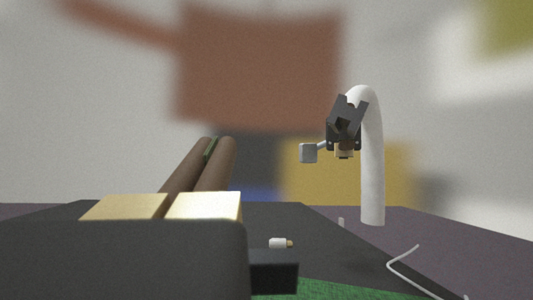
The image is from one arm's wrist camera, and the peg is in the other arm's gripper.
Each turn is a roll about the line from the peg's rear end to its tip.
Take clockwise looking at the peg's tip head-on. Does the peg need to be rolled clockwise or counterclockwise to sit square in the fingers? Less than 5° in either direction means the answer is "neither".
Counterclockwise
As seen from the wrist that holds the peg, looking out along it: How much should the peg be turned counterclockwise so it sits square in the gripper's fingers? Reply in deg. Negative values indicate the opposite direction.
-24
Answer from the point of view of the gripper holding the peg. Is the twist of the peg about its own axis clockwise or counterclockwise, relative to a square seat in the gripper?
Counterclockwise
